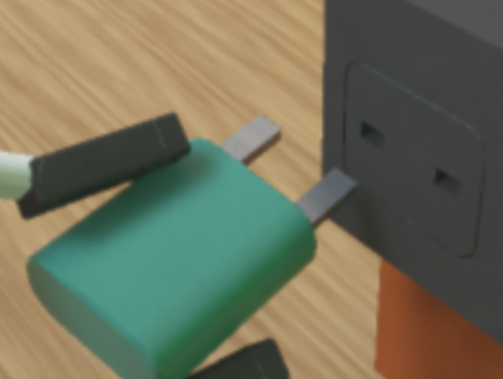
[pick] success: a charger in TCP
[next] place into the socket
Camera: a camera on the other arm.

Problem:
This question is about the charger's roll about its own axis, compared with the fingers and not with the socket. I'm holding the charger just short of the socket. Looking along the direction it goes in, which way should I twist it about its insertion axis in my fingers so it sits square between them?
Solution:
Clockwise
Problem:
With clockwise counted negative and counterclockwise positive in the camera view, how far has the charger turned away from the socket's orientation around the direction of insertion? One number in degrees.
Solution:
-14°
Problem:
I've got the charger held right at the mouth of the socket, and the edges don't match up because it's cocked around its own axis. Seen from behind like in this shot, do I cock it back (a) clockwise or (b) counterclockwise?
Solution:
b
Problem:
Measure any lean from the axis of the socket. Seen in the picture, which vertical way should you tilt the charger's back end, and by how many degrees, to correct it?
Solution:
Up, 11°
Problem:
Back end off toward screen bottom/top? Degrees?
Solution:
Toward screen bottom, 11°
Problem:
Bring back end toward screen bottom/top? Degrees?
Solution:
Toward screen top, 11°
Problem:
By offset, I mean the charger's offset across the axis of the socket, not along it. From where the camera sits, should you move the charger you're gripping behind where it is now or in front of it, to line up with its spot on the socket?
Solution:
In front
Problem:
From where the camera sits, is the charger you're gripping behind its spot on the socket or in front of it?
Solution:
Behind
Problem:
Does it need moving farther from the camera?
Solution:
No.
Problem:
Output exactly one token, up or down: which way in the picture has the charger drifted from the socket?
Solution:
up
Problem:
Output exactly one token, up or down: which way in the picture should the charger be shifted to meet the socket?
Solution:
down
